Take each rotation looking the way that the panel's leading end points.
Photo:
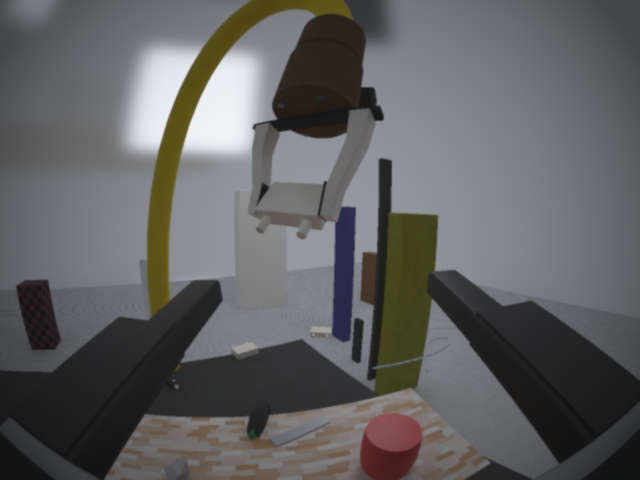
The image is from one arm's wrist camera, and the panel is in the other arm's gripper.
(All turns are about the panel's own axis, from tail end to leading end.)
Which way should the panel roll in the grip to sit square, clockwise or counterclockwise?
Clockwise
